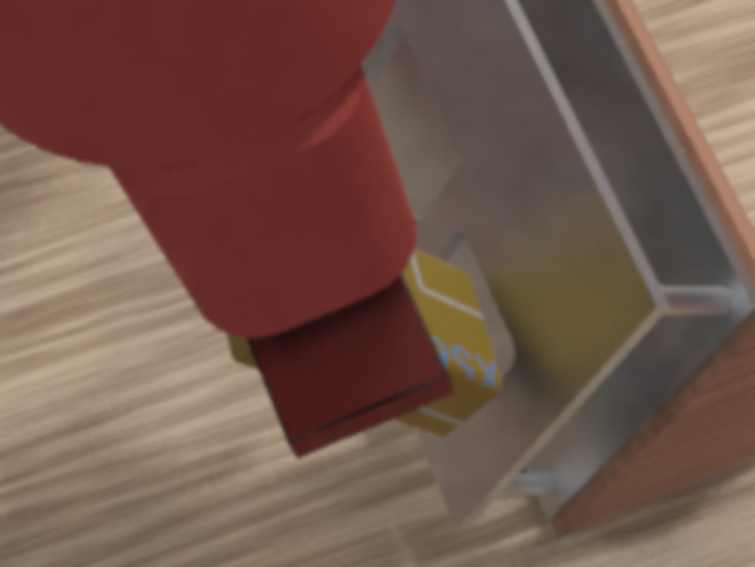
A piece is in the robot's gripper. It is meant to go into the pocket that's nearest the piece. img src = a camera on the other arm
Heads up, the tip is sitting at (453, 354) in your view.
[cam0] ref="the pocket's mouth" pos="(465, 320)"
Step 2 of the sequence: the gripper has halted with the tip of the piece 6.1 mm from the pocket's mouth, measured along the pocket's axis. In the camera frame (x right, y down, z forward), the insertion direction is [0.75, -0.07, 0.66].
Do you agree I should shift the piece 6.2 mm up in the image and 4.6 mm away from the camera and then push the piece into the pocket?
No. Swing the piece's rear end 18.1° down in the image and 7.4° away from the camera, pivoting on its tip. Then make that move, and push it straight in.
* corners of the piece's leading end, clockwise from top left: (405, 321), (468, 267), (505, 389), (438, 443)
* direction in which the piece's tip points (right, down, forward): [0.63, 0.23, 0.74]
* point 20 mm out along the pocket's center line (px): (374, 320)
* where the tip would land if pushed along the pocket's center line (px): (480, 354)
